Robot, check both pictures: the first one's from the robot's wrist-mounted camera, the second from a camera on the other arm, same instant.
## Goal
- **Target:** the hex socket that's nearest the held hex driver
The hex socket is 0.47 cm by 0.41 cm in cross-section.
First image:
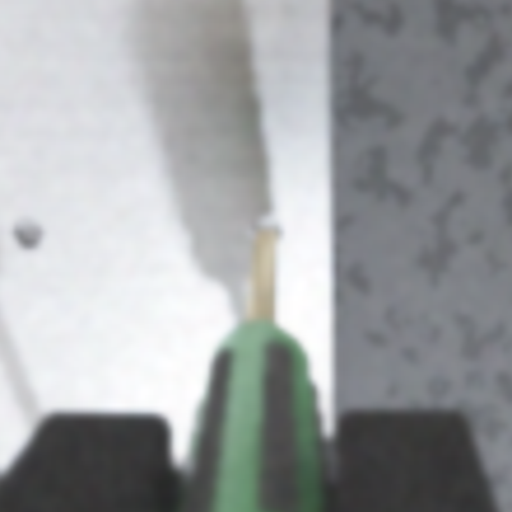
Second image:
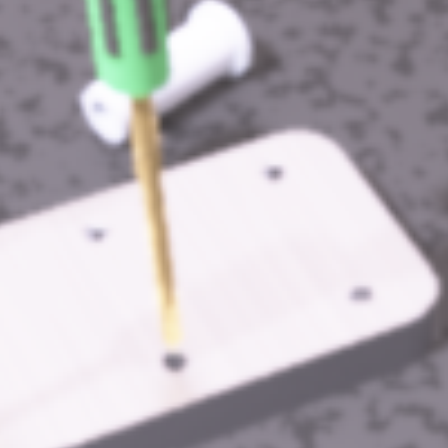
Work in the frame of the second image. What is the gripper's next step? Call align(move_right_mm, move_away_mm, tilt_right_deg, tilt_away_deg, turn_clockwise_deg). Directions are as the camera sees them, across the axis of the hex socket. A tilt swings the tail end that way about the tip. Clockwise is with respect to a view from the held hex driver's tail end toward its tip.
align(0.0, 0.0, 1, 2, 0)
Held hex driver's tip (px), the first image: [266, 240]
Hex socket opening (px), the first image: [268, 233]
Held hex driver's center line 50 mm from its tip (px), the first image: [261, 348]
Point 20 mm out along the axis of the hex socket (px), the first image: [262, 263]
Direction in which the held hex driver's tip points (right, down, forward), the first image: [-0.04, -0.41, 0.91]
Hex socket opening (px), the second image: [174, 360]
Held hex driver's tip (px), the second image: [172, 339]
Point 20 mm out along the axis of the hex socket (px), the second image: [165, 275]
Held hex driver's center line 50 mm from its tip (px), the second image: [141, 112]
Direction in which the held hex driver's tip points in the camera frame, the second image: [0.02, 0.63, 0.78]
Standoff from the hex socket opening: 5 mm
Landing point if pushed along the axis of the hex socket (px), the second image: [174, 360]
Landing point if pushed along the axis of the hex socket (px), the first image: [268, 233]
